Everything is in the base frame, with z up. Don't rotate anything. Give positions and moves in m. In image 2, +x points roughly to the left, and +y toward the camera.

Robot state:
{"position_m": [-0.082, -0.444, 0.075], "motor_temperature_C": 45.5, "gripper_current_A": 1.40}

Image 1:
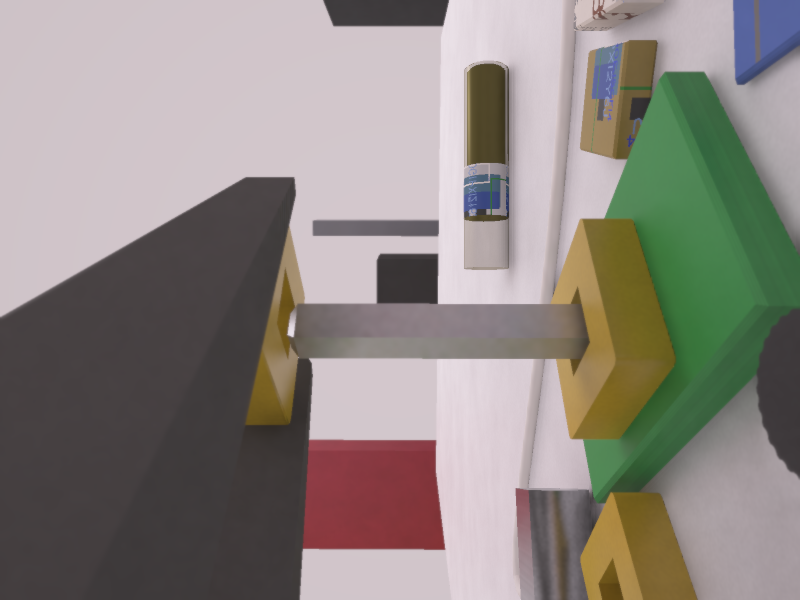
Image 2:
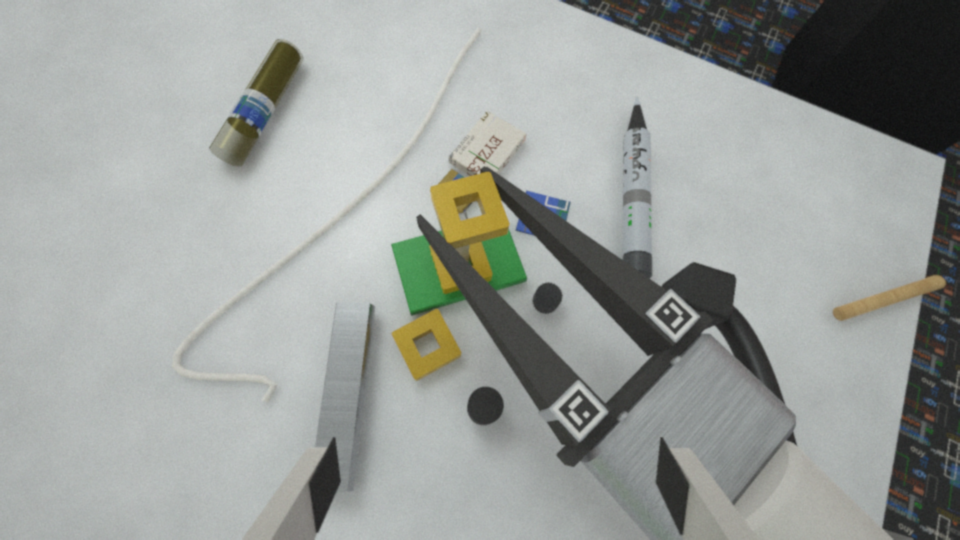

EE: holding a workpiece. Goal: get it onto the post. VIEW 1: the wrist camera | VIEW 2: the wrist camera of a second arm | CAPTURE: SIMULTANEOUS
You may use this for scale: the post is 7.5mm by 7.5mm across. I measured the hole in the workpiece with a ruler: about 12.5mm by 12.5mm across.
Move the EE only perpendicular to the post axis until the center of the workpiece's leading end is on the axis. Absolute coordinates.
[-0.078, -0.442, 0.075]
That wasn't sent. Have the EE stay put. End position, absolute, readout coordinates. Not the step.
[-0.082, -0.444, 0.075]
